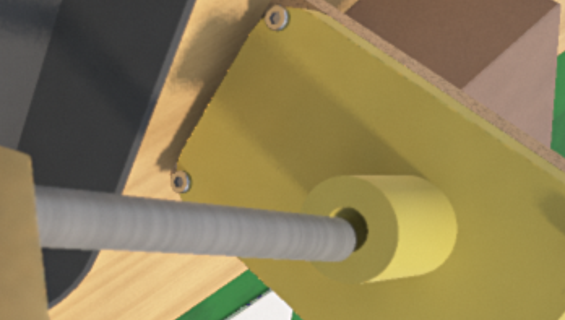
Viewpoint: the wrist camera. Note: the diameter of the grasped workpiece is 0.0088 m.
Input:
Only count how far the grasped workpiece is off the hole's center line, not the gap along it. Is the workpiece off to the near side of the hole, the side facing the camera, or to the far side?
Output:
near
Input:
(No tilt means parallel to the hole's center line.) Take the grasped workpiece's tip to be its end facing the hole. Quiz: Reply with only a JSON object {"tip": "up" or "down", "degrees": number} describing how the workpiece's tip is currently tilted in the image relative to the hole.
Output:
{"tip": "down", "degrees": 5}
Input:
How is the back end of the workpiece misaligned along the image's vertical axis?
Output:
Tilted up
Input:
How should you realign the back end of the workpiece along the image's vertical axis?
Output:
Tilt it down
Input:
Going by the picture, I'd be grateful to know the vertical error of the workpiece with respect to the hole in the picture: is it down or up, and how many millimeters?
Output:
Down, 1.7 mm
